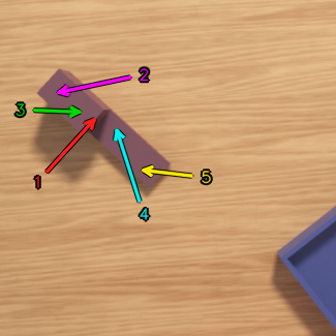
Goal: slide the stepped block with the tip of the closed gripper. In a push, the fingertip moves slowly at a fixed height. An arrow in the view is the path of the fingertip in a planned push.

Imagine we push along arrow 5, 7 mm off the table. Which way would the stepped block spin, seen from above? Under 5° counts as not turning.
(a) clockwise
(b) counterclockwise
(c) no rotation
a
